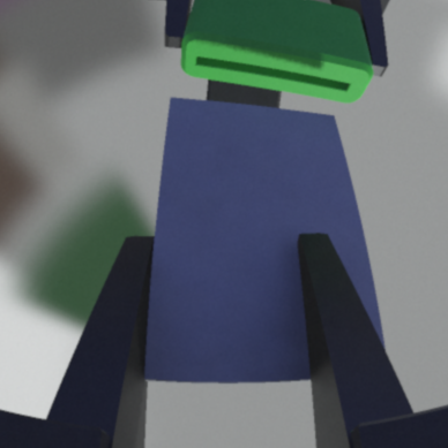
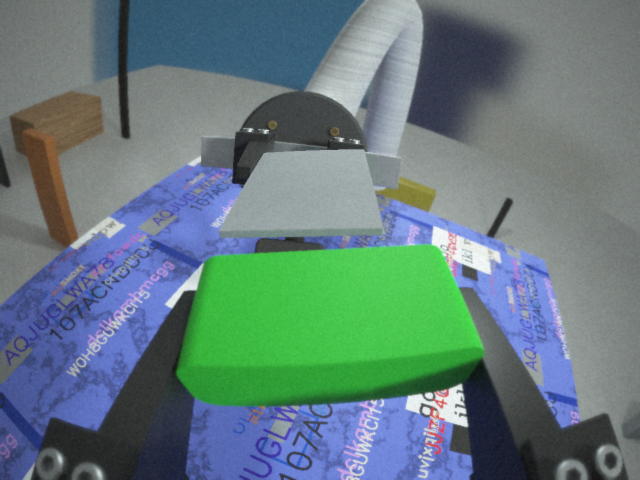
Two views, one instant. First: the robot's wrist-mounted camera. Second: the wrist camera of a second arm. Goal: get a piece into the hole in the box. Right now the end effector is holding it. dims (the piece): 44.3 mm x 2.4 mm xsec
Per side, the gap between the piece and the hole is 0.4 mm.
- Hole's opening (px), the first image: (274, 73)
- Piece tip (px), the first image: (254, 108)
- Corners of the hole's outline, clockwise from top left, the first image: (196, 56), (350, 84), (346, 91), (195, 64)
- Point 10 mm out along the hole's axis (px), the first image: (274, 98)
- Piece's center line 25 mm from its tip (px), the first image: (261, 185)
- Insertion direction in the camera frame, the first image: [0.09, -0.85, 0.52]
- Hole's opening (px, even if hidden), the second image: (320, 272)
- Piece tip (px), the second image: (298, 233)
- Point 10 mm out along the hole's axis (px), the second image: (318, 244)
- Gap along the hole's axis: 13.6 mm
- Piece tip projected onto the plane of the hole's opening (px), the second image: (299, 270)
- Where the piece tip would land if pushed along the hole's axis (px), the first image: (256, 72)

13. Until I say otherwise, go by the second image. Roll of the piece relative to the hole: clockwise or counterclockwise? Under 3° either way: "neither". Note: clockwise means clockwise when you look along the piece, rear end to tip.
neither

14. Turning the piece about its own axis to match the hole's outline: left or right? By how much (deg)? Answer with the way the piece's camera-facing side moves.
1° right

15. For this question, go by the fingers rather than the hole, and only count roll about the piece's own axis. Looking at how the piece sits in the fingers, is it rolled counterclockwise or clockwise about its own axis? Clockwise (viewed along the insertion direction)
Clockwise

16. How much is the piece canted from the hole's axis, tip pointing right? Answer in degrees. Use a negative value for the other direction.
-5

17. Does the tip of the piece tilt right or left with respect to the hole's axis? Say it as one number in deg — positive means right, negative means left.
-5

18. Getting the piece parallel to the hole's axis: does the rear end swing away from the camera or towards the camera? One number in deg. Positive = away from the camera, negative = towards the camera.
-7

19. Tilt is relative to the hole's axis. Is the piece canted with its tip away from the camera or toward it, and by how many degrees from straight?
Tip toward the camera, 7°

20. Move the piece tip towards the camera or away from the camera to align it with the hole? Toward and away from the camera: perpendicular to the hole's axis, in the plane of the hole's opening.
Away
